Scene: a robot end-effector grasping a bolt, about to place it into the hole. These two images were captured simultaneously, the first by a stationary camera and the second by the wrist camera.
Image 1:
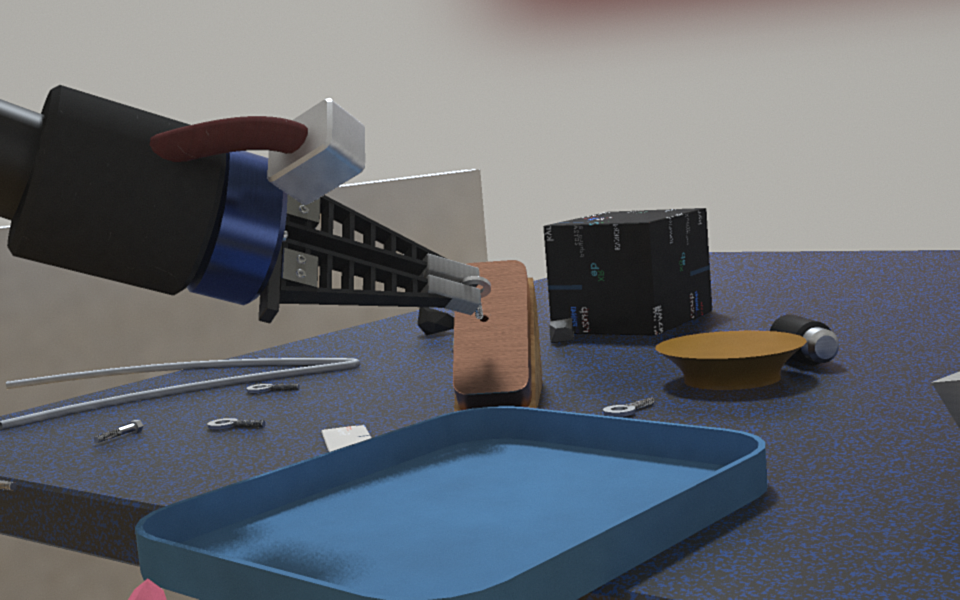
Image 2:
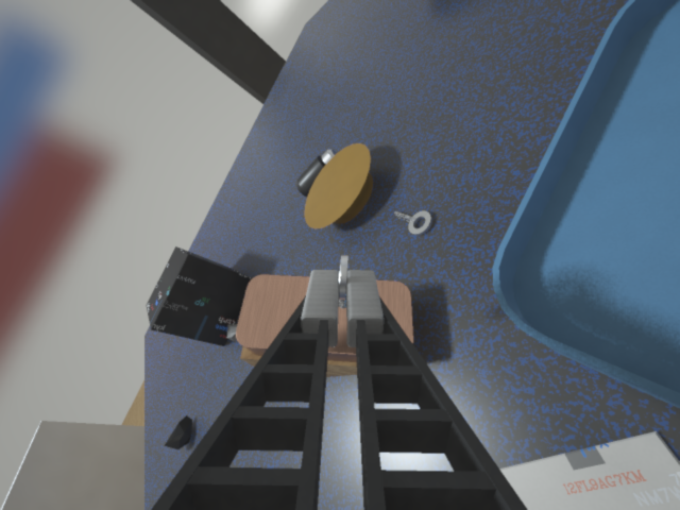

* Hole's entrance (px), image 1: (484, 318)
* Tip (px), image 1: (479, 316)
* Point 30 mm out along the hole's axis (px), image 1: (476, 283)
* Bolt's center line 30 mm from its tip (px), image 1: (473, 280)
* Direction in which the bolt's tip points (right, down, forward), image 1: [0.09, 0.58, 0.81]
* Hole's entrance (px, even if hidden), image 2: (316, 318)
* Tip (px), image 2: (343, 304)
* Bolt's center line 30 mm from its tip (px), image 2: (343, 269)
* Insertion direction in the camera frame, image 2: [0.03, 0.51, 0.86]
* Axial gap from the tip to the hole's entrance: 20.4 mm
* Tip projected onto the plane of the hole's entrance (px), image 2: (344, 319)
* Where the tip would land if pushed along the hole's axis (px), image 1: (484, 339)
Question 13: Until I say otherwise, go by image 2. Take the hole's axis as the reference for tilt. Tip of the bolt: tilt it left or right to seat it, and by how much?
Right by 2°
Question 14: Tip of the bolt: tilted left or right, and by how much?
Left by 2°
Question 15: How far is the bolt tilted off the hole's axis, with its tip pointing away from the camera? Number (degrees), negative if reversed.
-2
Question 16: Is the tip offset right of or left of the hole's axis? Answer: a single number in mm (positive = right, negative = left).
13.1
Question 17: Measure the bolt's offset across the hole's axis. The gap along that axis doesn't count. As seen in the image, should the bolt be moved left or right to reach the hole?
Left
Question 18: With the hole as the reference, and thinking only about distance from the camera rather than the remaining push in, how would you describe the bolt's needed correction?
Further from the camera
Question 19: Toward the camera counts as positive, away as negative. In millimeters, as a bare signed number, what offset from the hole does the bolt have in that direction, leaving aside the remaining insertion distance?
3.5
